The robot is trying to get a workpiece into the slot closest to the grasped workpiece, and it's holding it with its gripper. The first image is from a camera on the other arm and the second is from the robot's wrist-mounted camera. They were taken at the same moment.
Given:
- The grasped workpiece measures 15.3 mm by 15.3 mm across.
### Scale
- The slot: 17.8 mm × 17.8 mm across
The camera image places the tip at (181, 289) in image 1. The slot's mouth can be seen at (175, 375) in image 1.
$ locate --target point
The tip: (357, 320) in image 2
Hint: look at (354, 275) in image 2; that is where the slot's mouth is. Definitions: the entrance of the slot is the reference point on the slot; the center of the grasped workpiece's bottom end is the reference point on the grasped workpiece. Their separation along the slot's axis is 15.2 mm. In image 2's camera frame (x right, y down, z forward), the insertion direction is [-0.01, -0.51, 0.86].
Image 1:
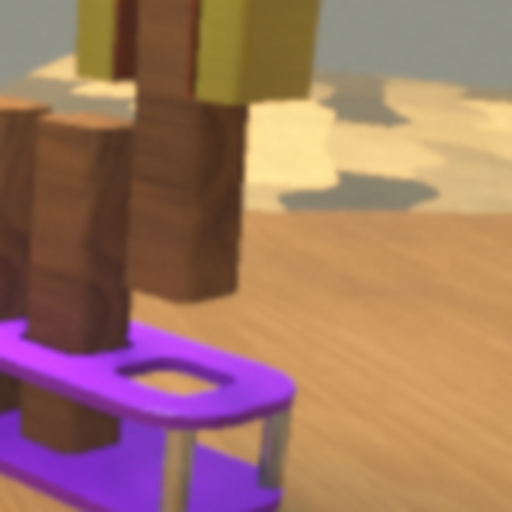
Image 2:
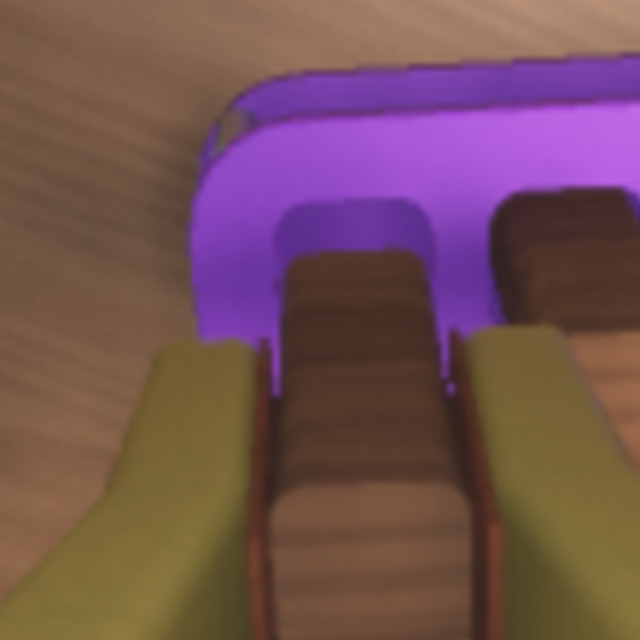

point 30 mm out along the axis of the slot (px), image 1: (190, 202)
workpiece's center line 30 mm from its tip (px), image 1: (192, 111)
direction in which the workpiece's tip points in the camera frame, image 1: [-0.02, 0.97, 0.25]
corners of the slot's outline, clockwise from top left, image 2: (271, 203), (431, 194), (434, 344), (281, 352)
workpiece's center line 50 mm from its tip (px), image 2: (369, 523)
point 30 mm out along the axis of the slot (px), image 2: (361, 379)
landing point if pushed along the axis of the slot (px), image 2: (354, 271)
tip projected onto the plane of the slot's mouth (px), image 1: (173, 375)

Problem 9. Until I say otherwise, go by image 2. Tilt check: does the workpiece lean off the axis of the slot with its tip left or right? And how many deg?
0 degrees

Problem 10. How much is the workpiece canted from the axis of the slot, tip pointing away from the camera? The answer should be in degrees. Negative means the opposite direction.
2

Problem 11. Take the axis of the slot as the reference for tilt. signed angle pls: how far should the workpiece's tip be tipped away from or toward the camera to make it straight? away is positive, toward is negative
-2°

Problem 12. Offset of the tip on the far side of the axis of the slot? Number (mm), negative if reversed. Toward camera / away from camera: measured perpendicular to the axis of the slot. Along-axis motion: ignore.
-0.5
